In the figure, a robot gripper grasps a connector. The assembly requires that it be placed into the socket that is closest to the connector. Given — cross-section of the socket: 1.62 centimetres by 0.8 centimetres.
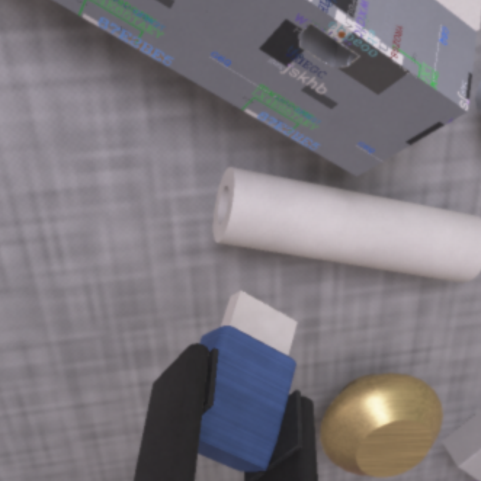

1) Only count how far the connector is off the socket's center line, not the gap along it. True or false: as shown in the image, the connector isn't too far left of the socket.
False
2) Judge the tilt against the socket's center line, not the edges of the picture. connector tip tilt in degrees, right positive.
3
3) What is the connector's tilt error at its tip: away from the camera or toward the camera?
The tip is off by 6° away from the camera.
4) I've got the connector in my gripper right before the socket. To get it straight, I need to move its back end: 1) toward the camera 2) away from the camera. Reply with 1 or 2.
2
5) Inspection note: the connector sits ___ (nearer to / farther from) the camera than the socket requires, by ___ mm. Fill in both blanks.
Farther from, 1.7 mm
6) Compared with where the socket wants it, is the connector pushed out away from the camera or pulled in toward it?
Pushed out
